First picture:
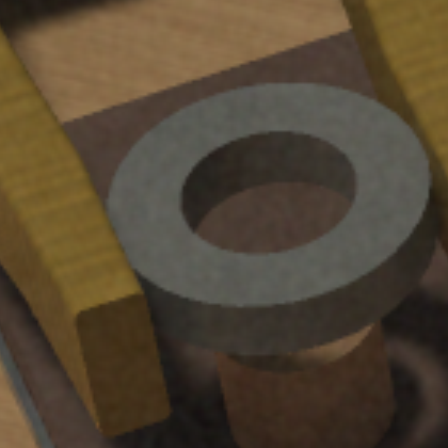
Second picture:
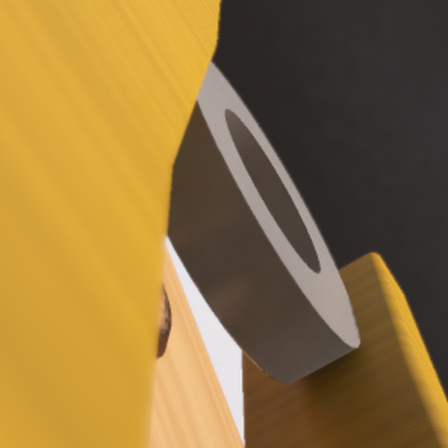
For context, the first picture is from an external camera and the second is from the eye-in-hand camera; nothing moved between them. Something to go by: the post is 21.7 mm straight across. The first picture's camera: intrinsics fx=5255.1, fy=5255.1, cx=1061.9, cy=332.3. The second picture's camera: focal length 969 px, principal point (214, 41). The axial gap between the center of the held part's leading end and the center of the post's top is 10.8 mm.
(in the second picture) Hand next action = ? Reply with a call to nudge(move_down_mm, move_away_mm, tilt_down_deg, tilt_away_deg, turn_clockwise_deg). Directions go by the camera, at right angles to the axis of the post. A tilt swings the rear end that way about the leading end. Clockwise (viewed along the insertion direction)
nudge(-0.1, -0.2, 0, 0, 0)
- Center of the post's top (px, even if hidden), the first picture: (291, 301)
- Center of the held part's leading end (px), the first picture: (278, 242)
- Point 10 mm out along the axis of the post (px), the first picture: (280, 245)
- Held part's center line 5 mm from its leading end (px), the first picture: (273, 214)
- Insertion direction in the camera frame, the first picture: [0.03, 0.70, 0.71]
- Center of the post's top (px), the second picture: (133, 267)
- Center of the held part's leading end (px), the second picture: (209, 225)
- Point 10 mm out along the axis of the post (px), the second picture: (203, 227)
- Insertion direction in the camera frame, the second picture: [-0.85, 0.51, 0.12]
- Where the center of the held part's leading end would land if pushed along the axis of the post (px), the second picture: (134, 268)
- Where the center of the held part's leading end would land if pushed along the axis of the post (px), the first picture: (290, 302)

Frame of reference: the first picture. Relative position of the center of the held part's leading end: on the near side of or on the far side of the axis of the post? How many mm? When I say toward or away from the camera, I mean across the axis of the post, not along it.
0 mm
